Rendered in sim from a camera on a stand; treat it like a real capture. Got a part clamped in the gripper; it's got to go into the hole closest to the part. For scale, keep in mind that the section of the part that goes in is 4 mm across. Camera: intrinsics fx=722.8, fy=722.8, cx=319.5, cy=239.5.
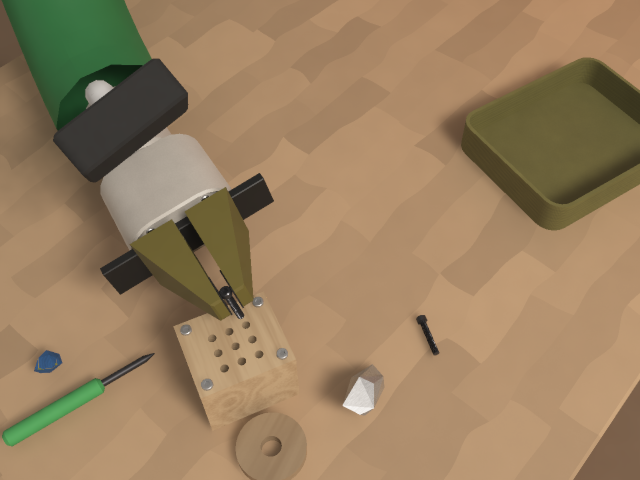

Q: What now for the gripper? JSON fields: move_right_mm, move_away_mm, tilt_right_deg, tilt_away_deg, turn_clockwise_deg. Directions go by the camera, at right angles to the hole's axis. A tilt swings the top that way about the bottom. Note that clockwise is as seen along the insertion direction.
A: {"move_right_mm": 1.6, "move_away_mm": -0.3, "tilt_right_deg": 12, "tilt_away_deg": -3, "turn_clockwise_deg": 0}
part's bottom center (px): (240, 316)
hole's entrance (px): (245, 324)
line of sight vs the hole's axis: 30°
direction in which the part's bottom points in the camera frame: [0.23, 0.58, 0.78]
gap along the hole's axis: 10 mm
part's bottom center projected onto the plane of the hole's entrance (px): (242, 325)
